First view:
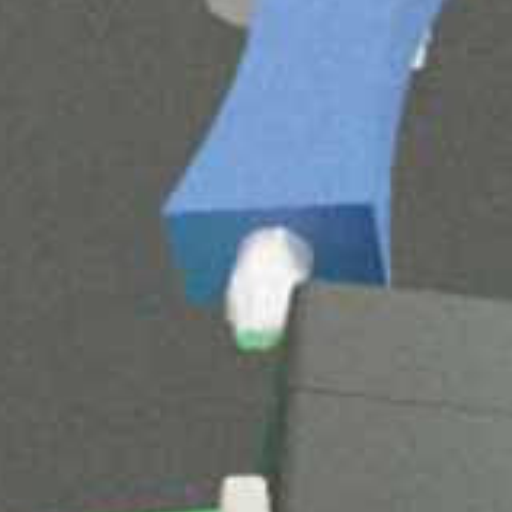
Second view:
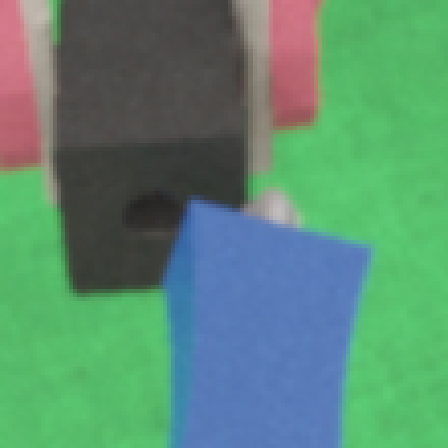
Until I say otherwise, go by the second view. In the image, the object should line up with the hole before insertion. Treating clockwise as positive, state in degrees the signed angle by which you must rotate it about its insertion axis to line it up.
-18°
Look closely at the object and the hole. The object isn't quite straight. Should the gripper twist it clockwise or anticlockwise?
anticlockwise
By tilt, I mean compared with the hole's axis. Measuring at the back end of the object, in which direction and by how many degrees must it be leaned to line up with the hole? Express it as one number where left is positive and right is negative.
-7°
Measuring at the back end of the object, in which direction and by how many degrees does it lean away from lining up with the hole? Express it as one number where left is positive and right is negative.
+7°
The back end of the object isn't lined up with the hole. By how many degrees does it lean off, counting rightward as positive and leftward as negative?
-7°
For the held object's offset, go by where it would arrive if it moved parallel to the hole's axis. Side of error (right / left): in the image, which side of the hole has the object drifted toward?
Right
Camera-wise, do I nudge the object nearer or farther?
farther
